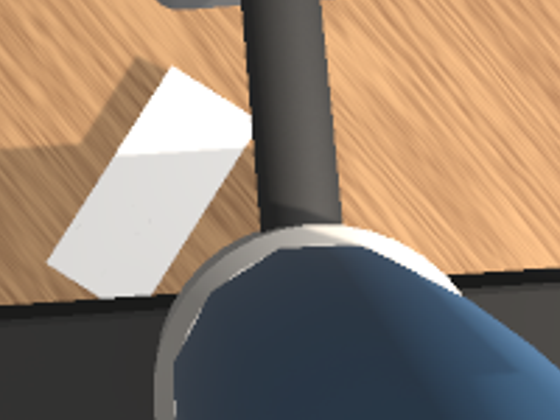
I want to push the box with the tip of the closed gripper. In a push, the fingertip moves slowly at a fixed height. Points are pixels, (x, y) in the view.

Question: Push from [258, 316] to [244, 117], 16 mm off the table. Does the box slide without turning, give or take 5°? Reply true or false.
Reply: false
